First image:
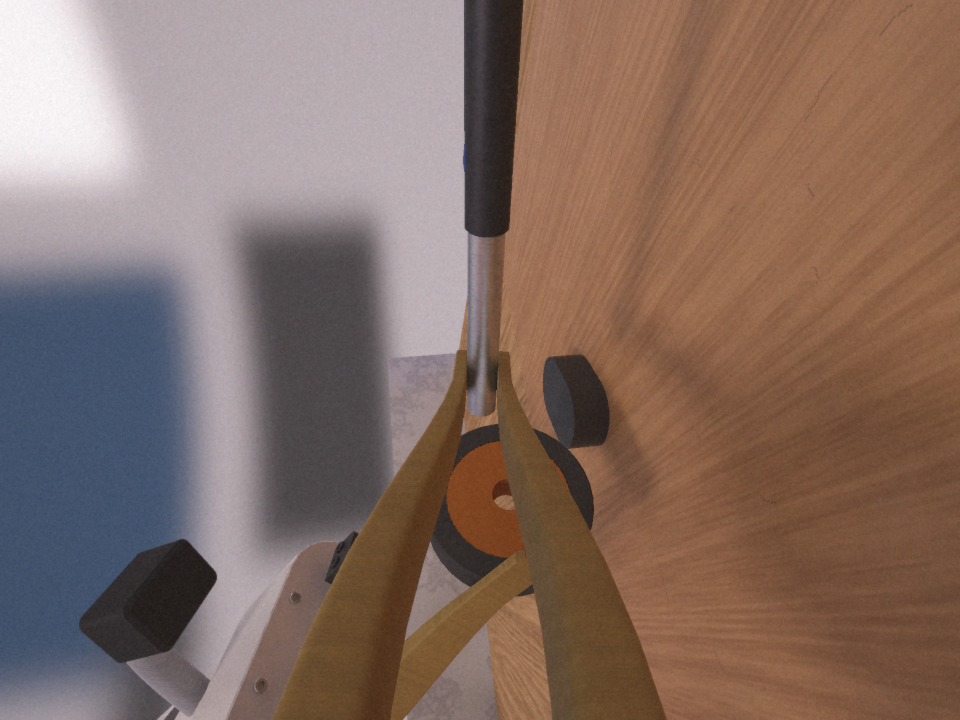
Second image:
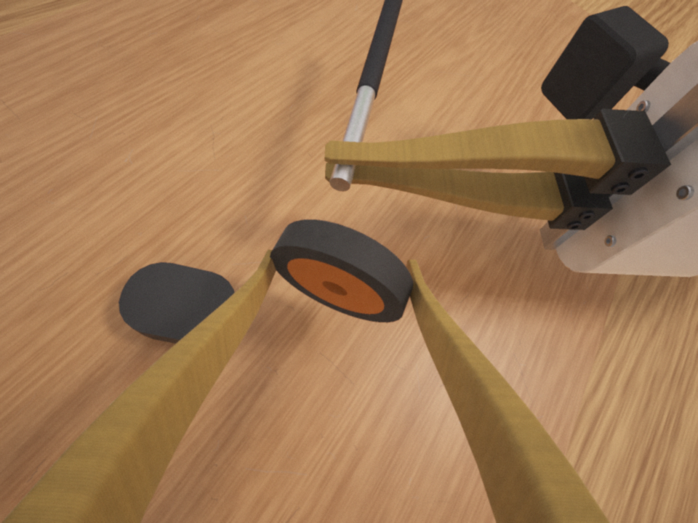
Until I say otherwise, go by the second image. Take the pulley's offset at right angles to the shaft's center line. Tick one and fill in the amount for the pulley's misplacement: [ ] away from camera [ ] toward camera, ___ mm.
Away from camera, 8.0 mm
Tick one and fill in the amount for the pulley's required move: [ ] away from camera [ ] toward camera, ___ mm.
Toward camera, 8.0 mm
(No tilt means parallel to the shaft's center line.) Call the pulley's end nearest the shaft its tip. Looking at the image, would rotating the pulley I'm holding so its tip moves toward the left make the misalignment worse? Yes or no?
No
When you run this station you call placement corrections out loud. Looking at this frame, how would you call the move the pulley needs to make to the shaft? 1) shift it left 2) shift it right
1
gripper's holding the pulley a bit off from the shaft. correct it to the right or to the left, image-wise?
to the left
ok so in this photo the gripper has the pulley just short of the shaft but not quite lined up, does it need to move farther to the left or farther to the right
farther to the left
